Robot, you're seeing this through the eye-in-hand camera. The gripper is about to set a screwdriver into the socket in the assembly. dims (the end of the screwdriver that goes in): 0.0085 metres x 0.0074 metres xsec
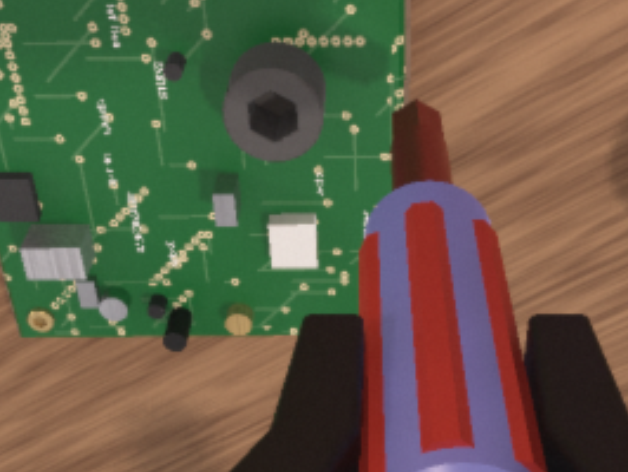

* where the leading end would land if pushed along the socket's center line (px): [414, 105]
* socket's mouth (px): [272, 117]
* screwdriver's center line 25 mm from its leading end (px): [423, 199]
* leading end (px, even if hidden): [415, 123]
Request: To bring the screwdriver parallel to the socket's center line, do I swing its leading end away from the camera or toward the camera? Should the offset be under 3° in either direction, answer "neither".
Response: neither
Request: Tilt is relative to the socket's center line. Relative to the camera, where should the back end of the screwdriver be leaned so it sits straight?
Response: Away from the camera
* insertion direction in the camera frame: [-0.01, -0.62, 0.78]
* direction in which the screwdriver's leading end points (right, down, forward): [-0.02, -0.59, 0.80]
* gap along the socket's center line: 6.7 mm
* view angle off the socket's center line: 26°
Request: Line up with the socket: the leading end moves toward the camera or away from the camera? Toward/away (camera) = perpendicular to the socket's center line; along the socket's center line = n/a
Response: away
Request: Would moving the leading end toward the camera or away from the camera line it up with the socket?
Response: away
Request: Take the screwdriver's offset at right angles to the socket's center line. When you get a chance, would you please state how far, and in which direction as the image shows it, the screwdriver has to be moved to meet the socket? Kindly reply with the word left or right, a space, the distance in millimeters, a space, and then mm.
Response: left 22.6 mm
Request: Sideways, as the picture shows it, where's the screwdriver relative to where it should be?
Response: Too far right
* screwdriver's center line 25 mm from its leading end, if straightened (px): [420, 205]
